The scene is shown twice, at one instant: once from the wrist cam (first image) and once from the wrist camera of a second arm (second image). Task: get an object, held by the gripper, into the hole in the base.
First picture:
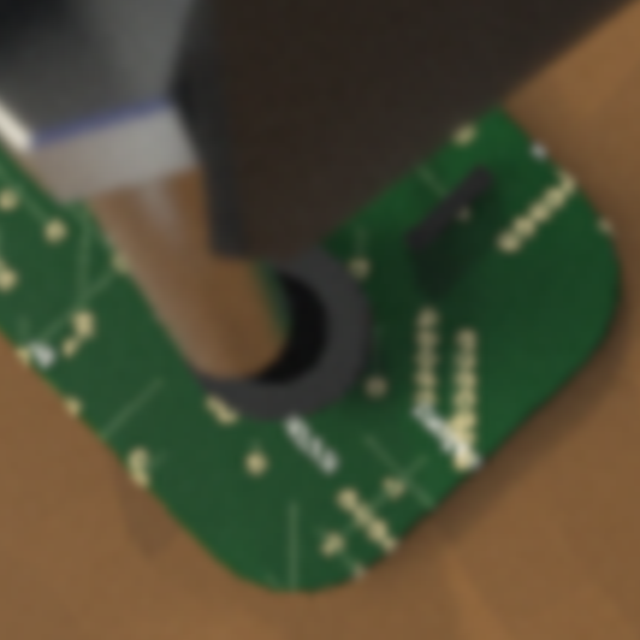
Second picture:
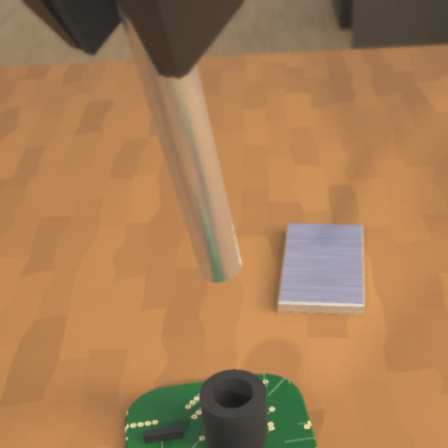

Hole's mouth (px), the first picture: (272, 328)
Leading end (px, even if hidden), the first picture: (231, 321)
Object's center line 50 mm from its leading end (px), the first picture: (117, 104)
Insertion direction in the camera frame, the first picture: [0.05, 0.00, 1.00]
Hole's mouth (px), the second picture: (232, 392)
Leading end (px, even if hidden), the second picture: (220, 268)
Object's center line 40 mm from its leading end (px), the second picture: (170, 81)
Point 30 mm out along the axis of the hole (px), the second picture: (223, 295)
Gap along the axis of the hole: 36.9 mm
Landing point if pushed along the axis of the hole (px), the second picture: (232, 392)
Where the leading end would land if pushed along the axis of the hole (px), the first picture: (273, 328)
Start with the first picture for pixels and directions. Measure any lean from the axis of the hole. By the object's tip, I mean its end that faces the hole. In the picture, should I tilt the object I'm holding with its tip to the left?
Yes
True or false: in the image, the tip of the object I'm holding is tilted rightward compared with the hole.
True
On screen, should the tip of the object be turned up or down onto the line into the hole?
up
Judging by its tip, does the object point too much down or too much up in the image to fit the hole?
down
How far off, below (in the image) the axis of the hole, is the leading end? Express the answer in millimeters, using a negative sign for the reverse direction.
0.0
